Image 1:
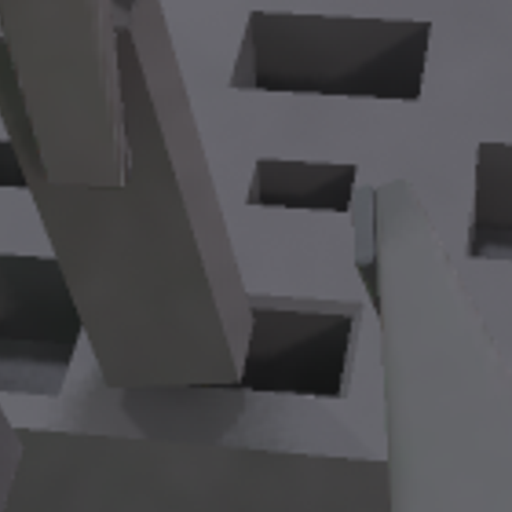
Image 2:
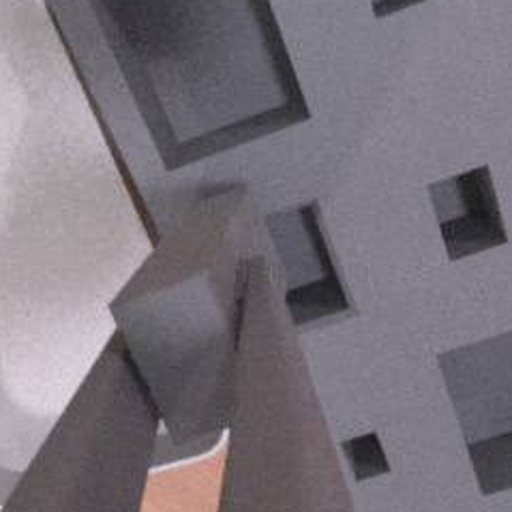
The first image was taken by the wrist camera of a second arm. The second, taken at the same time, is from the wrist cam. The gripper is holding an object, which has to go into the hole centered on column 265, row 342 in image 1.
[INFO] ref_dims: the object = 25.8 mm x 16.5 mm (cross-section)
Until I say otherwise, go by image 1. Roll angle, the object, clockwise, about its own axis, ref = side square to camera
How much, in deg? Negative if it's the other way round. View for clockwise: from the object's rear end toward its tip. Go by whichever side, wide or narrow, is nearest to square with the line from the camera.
24
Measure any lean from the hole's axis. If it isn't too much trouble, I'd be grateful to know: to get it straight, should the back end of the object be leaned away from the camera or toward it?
Toward
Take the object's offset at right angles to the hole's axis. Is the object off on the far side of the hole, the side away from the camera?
No
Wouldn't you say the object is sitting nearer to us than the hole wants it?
Yes
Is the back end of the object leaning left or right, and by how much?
Left, 9°
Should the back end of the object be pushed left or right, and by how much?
Right, 9°
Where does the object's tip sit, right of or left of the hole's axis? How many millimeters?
16 mm left
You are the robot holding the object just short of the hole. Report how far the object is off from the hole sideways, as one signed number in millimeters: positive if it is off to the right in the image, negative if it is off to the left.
-16 mm
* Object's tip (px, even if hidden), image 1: (182, 356)
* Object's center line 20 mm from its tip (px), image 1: (155, 278)
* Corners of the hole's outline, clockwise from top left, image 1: (197, 296), (353, 309), (338, 390), (175, 376)
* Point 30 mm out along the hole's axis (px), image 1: (257, 226)
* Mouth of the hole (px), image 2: (291, 274)
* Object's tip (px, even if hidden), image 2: (238, 242)
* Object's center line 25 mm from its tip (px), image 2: (227, 269)
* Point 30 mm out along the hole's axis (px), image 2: (292, 330)
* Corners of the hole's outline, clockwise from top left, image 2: (229, 236), (310, 207), (350, 311), (273, 336)
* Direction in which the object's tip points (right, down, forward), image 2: [0.04, -0.31, 0.95]
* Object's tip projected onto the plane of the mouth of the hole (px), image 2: (238, 237)
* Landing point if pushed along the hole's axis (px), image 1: (183, 368)
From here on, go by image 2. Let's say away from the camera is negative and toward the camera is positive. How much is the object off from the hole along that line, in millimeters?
+10 mm
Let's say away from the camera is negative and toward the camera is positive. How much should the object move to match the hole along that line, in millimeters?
-10 mm
